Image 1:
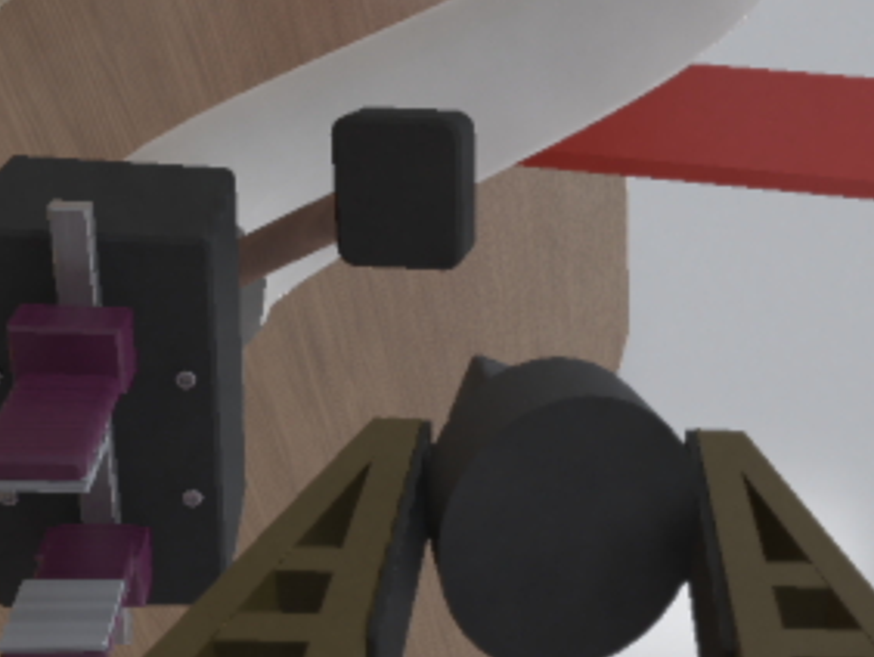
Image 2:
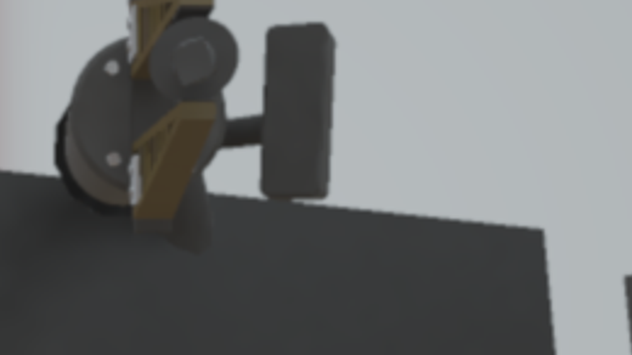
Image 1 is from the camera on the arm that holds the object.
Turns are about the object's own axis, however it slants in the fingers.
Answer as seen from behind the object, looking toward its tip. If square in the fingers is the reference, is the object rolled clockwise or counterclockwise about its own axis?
clockwise
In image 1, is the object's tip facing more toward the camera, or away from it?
away
